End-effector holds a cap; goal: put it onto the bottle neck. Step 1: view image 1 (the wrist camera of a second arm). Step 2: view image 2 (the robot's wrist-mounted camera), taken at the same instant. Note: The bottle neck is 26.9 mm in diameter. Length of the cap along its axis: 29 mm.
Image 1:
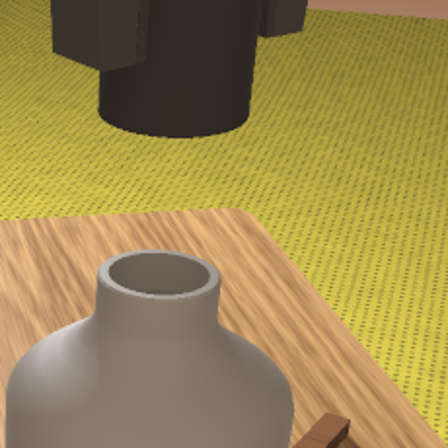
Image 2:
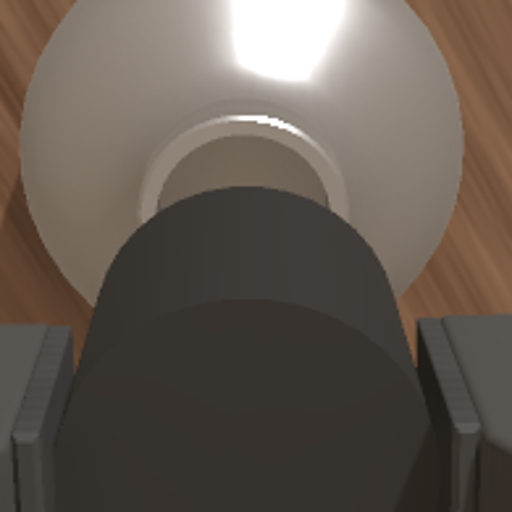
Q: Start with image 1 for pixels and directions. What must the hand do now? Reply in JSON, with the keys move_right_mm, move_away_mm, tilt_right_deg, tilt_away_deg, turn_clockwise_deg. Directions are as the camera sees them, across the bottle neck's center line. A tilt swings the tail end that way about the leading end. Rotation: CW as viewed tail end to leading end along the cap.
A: {"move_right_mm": 0.0, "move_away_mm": 0.0, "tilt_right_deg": 0, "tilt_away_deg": 0, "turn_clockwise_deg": 0}
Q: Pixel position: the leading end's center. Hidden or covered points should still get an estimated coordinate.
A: (172, 113)
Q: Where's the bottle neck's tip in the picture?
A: (159, 273)
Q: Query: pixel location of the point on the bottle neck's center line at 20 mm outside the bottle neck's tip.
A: (166, 184)
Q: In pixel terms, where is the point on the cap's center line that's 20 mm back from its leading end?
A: (180, 10)
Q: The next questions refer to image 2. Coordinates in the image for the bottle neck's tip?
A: (243, 219)
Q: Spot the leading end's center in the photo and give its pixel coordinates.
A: (246, 330)
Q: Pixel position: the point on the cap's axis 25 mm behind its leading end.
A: (246, 454)
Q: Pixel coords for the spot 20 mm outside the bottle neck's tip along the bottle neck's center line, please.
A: (244, 277)
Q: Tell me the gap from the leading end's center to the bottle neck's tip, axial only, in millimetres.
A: 35 mm
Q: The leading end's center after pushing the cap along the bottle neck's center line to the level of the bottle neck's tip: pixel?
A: (243, 219)
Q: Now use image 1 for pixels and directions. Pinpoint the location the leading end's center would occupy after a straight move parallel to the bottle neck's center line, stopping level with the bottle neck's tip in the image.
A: (159, 273)
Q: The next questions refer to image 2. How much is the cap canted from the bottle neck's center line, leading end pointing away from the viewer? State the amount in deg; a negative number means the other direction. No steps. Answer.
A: 0.0
